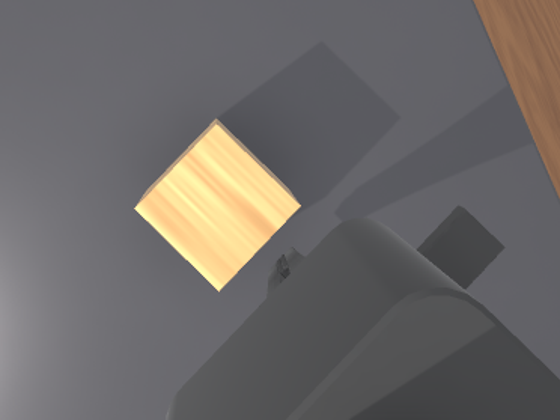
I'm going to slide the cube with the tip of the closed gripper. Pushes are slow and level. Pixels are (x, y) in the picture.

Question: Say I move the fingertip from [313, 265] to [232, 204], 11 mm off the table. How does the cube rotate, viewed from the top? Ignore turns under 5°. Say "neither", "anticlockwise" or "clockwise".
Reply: neither
